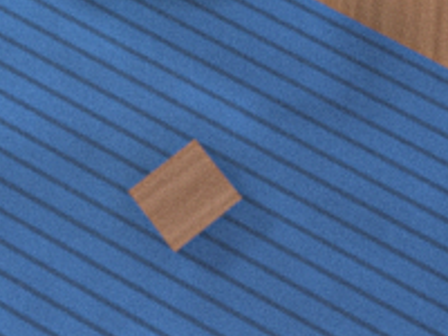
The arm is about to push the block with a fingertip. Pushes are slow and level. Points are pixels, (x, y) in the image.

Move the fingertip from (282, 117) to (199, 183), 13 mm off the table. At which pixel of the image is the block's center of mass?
(184, 196)

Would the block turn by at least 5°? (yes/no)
no
